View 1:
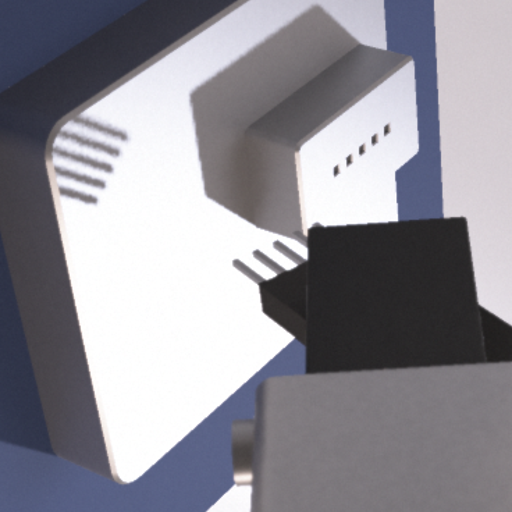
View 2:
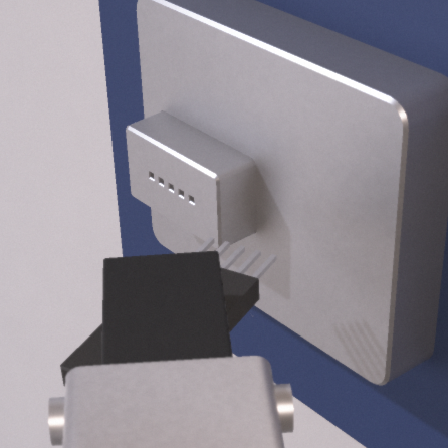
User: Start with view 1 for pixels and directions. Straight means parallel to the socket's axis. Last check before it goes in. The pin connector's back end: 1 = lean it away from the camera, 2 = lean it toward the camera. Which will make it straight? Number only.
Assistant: 1
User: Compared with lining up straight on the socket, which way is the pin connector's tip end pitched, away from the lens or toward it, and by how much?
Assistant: Away from the lens, 17°
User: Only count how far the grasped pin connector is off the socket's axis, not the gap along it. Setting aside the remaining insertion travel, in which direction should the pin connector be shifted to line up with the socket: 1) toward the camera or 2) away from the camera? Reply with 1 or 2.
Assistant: 2
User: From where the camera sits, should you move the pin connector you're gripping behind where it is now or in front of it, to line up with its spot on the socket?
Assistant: Behind
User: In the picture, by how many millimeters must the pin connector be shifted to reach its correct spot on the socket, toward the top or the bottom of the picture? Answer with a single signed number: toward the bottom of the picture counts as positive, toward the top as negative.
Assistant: -12 mm
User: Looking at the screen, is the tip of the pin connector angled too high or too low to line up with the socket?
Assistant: Too high
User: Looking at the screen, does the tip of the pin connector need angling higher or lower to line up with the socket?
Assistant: Lower
